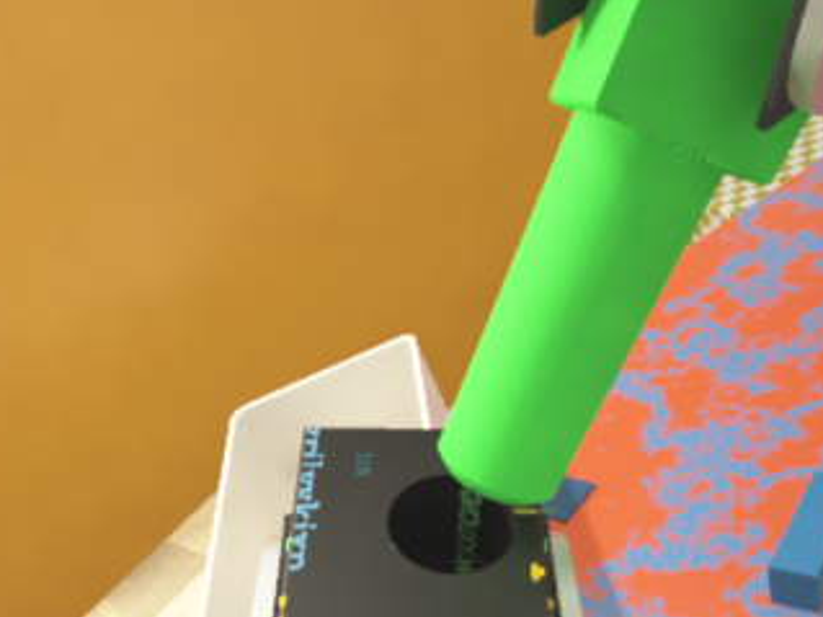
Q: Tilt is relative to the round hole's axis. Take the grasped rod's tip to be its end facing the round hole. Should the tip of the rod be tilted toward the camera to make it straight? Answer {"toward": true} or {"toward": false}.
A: {"toward": false}

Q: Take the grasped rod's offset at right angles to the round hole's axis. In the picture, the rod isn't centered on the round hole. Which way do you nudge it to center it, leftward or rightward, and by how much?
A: Leftward, 5.7 mm

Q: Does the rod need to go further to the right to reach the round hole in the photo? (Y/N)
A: N

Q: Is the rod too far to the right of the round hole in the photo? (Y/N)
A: Y

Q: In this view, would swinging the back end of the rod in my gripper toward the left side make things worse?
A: No

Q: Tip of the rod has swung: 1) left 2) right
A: 1

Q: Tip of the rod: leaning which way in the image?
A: Left

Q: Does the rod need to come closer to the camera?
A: Yes.
